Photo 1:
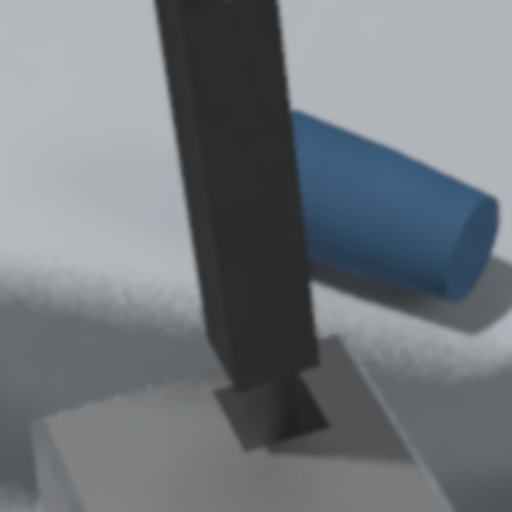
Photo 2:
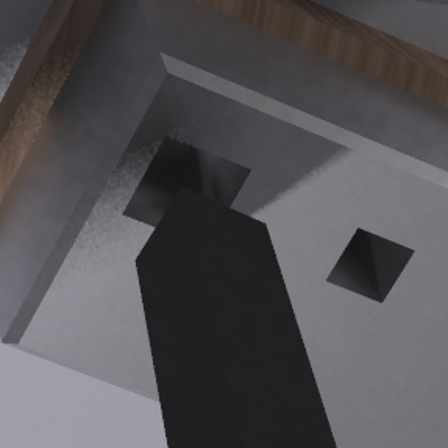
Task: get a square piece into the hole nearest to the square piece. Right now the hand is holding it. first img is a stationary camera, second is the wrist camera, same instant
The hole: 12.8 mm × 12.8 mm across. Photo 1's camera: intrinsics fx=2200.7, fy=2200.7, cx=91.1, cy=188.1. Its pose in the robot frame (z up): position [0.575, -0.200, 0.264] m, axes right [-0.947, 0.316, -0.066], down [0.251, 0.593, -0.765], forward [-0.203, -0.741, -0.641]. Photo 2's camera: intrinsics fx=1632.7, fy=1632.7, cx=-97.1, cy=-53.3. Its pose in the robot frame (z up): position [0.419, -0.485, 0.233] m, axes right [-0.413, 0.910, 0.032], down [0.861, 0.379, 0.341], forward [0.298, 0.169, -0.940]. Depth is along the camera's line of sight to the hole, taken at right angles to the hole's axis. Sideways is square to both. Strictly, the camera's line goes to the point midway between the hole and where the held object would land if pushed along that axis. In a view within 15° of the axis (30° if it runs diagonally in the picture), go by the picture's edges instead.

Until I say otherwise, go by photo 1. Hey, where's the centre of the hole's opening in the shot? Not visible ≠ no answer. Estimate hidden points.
[271, 409]
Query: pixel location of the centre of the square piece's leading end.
[262, 351]
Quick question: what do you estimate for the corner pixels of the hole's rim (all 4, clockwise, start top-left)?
[211, 391], [296, 366], [331, 427], [245, 453]
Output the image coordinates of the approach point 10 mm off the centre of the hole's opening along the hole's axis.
[270, 357]
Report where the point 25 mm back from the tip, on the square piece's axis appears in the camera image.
[243, 212]
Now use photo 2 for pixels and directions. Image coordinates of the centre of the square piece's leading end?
[200, 241]
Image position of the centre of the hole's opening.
[186, 192]
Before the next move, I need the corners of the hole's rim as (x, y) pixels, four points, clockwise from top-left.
[166, 134], [251, 169], [206, 247], [121, 214]
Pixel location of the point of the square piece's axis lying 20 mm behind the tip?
[223, 338]
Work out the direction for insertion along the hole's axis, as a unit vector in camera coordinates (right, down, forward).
[-0.03, -0.34, 0.94]
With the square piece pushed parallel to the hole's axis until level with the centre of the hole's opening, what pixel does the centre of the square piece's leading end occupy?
[182, 198]
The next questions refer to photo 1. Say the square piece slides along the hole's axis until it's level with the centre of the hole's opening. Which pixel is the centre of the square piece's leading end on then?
[264, 410]
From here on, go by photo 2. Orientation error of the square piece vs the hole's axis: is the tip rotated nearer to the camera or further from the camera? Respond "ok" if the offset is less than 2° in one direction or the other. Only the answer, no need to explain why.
ok
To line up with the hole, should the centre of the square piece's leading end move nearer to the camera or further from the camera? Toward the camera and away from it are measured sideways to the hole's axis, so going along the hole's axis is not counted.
Nearer
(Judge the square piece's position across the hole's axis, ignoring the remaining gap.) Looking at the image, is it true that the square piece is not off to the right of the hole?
Yes
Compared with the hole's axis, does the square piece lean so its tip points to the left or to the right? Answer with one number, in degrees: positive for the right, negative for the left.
+5
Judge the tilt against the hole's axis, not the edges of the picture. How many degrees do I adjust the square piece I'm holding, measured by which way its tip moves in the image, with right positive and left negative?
-5°
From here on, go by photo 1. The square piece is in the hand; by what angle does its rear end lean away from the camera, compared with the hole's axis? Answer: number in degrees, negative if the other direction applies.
0
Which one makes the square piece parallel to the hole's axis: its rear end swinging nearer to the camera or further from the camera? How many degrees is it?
0°
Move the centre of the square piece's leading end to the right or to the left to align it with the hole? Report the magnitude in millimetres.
Right, 1.0 mm
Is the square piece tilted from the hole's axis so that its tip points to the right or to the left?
Right
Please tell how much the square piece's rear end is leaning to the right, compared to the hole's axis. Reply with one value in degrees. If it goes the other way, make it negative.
-5
